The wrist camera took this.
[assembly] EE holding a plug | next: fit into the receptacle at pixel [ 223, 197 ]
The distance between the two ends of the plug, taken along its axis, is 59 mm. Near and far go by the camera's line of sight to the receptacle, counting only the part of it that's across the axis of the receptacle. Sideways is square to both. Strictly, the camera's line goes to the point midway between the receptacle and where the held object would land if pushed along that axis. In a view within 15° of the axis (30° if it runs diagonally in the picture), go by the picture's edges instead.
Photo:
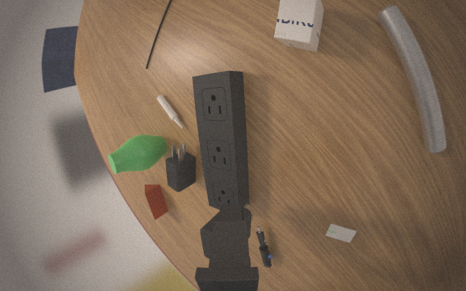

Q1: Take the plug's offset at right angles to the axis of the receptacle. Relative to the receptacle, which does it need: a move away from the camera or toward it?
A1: away
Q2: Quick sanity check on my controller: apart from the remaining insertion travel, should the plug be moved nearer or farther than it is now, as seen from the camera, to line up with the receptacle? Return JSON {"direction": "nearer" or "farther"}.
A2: {"direction": "farther"}
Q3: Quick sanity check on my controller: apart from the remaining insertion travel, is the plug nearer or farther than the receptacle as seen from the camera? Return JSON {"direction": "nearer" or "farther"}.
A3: {"direction": "nearer"}
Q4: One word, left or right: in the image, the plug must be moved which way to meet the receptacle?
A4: left
